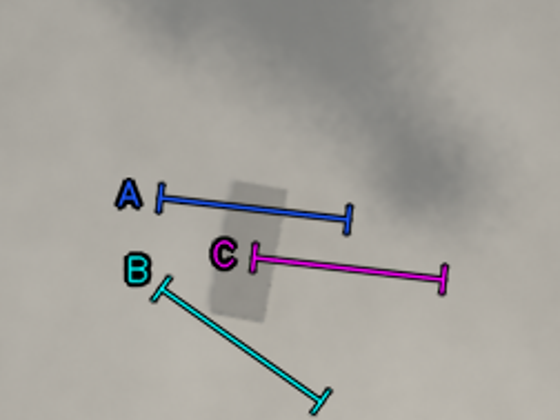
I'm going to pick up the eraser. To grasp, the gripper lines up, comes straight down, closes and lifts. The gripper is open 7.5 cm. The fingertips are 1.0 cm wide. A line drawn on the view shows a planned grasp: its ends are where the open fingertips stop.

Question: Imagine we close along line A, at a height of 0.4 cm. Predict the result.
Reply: It's held firmly, and lifts cleanly.
